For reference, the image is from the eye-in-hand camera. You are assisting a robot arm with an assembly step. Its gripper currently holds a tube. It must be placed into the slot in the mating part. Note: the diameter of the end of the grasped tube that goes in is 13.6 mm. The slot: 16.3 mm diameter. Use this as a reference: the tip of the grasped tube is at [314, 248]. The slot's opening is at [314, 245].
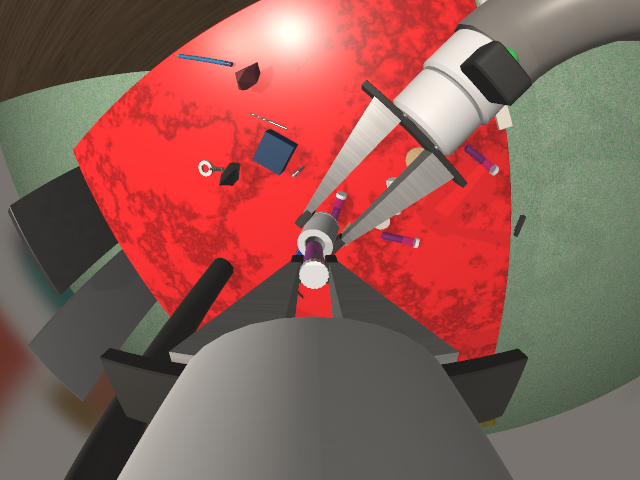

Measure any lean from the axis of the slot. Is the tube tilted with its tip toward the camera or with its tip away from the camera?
It's tilted 23.5° with its tip away from the camera.
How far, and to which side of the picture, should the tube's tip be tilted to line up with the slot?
5.2° to the right
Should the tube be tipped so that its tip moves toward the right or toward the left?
Its tip should move toward the right.
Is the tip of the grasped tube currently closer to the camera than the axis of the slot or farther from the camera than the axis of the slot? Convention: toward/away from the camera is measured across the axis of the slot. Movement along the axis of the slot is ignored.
Farther
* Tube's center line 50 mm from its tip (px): [314, 268]
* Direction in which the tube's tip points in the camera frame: [-0.02, -0.18, 0.98]
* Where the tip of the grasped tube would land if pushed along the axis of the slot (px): [314, 247]
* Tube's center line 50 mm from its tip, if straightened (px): [296, 290]
